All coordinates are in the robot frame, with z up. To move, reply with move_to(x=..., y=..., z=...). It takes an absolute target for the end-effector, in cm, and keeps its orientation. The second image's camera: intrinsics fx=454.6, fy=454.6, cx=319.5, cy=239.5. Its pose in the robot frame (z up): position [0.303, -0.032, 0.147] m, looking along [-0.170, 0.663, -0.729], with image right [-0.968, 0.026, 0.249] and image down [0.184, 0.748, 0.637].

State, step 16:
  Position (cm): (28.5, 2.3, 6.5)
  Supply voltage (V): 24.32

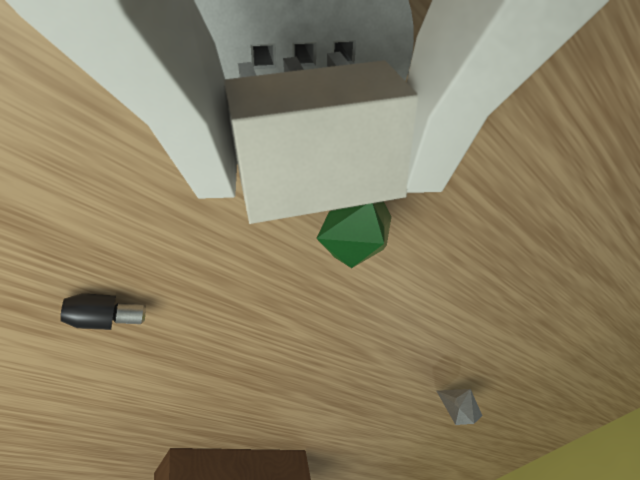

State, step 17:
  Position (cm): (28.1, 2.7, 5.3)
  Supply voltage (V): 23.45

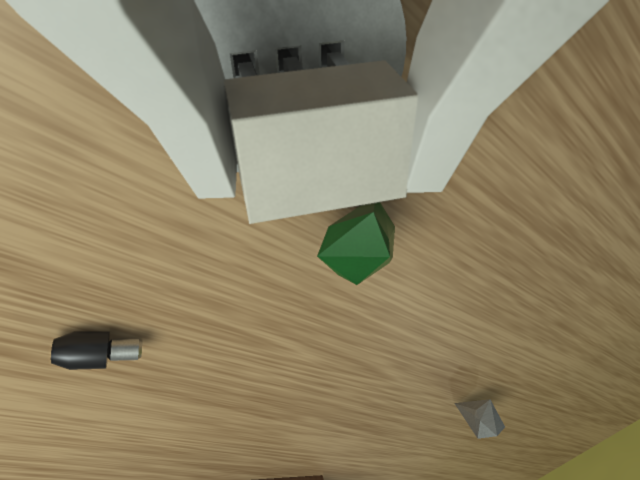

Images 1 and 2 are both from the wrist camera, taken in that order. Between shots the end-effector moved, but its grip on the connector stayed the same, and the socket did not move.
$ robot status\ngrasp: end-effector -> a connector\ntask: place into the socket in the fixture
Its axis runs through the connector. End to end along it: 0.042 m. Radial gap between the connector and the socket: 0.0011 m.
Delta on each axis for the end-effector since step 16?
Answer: (-0.4, 0.4, -1.2)
